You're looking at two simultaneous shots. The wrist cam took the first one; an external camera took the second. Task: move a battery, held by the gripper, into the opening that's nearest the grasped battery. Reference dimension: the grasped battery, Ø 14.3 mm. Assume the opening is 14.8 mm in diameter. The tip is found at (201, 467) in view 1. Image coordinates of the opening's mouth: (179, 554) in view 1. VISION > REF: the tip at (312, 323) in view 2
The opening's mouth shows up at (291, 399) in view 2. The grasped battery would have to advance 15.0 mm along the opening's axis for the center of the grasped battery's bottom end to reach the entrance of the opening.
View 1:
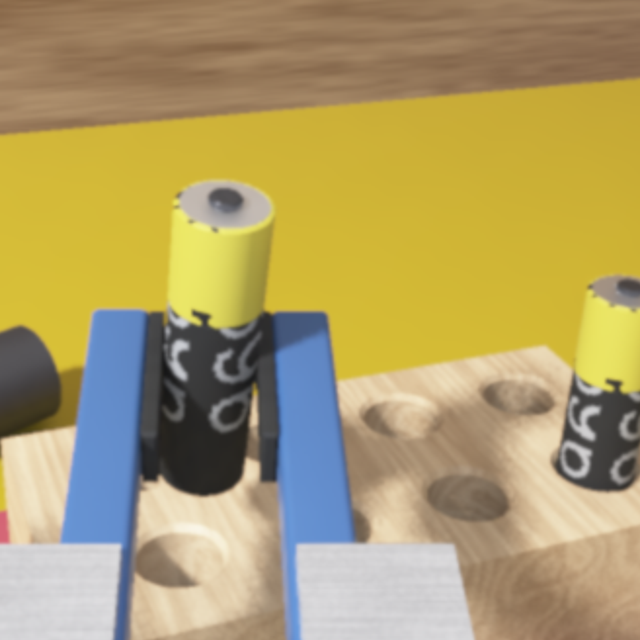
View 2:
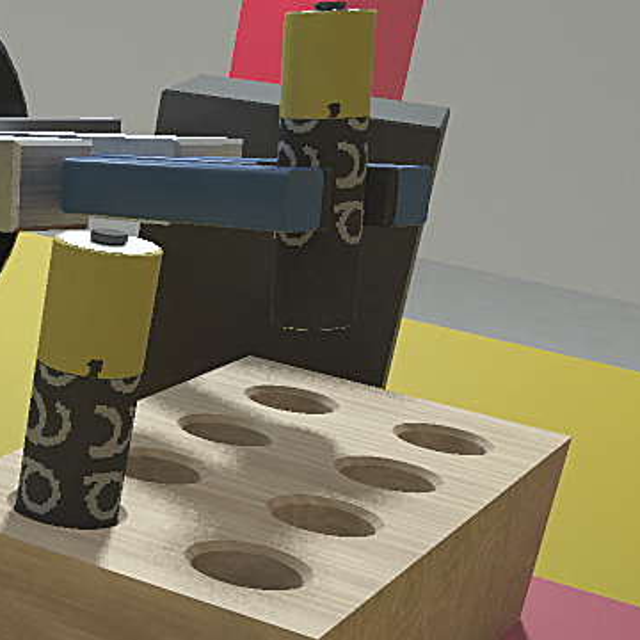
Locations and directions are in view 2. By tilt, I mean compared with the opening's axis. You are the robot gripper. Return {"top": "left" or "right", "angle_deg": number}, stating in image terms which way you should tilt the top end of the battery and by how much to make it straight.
{"top": "right", "angle_deg": 8.6}
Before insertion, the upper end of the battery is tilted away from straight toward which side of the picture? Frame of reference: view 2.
Left
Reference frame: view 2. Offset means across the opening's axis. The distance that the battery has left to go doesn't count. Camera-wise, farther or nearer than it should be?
Nearer
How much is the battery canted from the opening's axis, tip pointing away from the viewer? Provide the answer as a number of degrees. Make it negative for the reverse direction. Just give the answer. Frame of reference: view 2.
-2.0
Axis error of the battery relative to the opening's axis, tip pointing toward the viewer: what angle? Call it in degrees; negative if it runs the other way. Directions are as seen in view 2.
2.0
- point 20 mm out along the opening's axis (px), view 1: (179, 455)
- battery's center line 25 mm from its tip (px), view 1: (212, 346)
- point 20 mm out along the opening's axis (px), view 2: (315, 287)
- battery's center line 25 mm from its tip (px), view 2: (321, 171)
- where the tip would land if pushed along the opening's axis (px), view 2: (295, 407)
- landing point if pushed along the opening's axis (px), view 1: (200, 540)
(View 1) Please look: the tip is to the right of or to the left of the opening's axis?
right
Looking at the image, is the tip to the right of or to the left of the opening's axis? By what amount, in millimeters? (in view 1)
4 mm right
